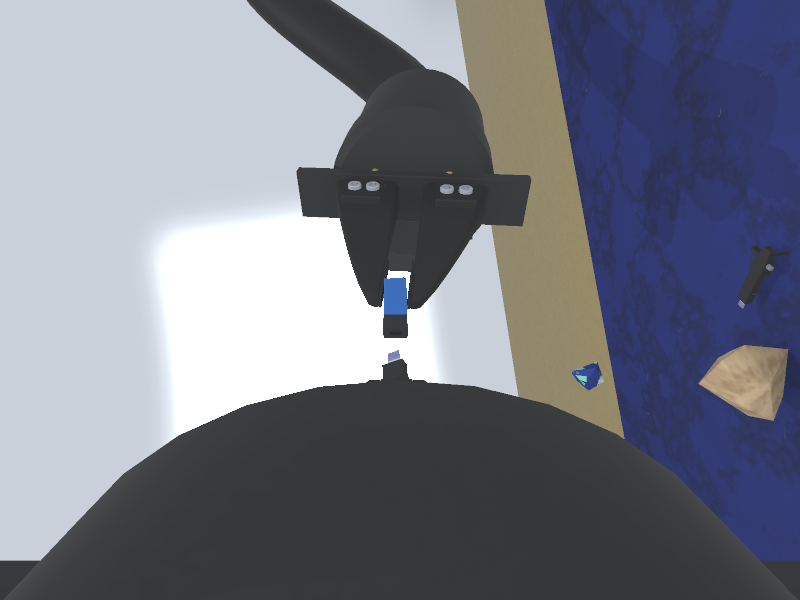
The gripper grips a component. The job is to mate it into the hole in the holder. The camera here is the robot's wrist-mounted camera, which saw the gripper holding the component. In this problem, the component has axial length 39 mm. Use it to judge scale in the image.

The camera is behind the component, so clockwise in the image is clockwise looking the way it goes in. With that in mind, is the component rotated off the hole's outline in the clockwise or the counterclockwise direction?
It's rotated off in the counterclockwise direction.
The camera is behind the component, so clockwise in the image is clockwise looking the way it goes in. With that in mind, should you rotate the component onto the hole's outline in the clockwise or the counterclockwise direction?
Rotate it in the clockwise direction.
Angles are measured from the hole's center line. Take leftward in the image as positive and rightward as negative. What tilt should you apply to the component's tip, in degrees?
-3°
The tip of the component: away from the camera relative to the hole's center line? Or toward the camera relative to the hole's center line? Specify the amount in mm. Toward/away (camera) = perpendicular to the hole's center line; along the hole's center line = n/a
toward, 1 mm
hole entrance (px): [395, 333]
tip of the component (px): [393, 352]
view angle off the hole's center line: 50°
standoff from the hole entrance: 9 mm
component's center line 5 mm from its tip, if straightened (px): [393, 366]
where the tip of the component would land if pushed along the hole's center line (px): [393, 330]
